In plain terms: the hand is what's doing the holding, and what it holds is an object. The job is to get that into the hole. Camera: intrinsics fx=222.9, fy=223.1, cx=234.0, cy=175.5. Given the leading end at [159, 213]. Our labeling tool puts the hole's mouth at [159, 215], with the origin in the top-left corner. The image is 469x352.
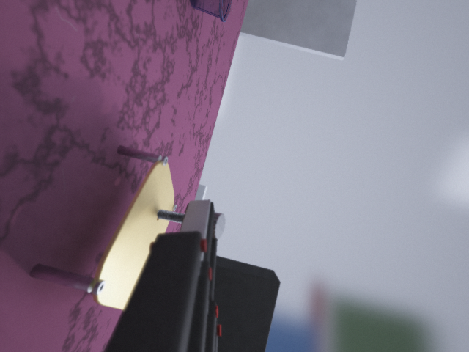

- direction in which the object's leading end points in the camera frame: [-0.94, -0.11, 0.33]
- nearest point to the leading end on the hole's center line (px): [160, 216]
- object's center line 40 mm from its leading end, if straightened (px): [222, 229]
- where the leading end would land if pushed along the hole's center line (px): [158, 213]

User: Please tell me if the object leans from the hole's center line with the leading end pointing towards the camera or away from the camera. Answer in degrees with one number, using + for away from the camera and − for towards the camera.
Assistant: 20

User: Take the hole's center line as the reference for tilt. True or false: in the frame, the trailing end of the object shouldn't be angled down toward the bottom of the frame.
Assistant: False
